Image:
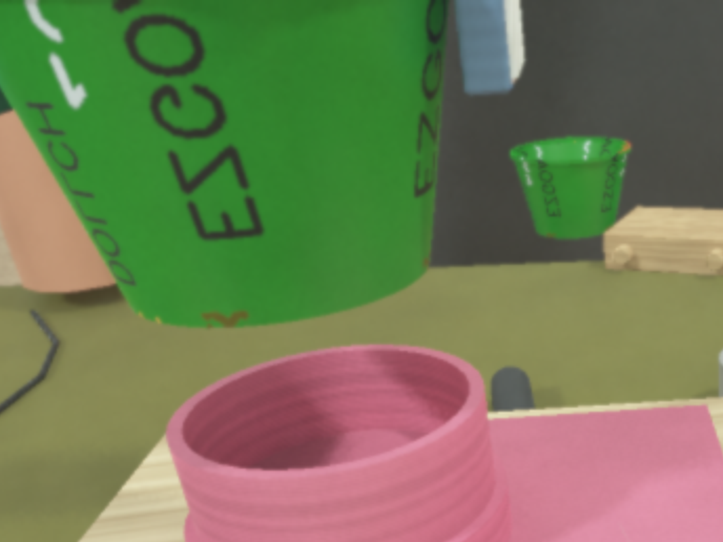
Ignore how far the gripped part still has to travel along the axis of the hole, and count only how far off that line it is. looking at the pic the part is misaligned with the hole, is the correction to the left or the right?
to the right
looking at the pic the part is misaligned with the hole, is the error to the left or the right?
to the left
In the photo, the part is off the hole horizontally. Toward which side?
The left side
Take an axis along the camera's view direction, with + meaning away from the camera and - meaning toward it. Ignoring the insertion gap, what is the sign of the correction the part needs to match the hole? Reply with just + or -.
+
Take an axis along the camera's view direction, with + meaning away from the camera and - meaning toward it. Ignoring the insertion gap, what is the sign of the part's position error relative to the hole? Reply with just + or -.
-
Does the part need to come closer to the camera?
No.
